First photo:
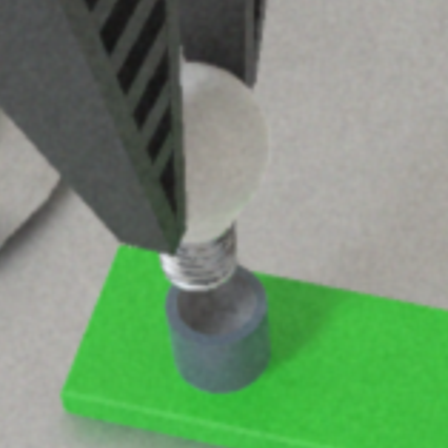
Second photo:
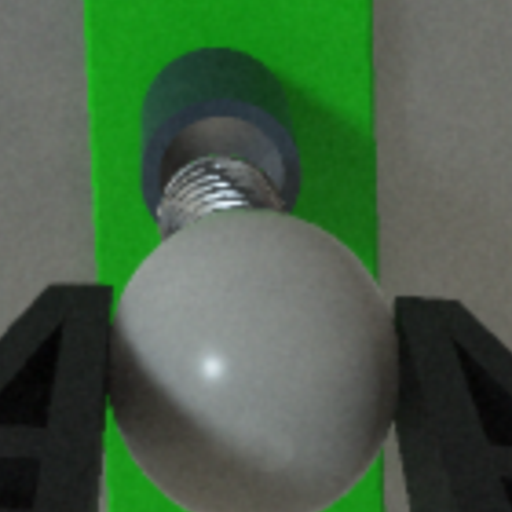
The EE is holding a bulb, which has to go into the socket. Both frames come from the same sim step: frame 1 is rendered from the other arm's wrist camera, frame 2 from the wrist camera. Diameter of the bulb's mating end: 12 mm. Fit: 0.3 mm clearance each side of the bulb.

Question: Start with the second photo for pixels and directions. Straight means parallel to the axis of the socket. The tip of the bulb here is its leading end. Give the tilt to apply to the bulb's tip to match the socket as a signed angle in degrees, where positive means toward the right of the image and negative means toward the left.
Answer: +3°
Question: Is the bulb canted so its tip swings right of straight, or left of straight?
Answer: Left
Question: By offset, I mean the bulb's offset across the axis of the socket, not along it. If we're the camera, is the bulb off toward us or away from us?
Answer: toward us
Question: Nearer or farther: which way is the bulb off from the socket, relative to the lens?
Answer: Nearer
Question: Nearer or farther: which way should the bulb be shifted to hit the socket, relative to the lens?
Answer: Farther
